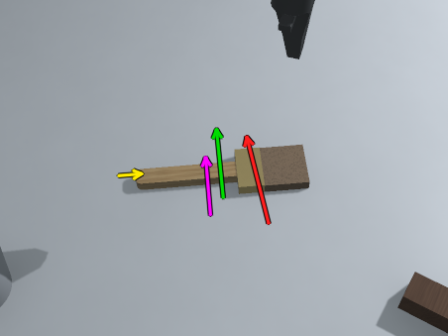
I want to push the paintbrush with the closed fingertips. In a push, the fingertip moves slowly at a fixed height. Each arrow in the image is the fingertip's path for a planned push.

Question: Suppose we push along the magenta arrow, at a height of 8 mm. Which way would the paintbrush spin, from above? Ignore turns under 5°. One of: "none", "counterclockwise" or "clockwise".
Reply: clockwise
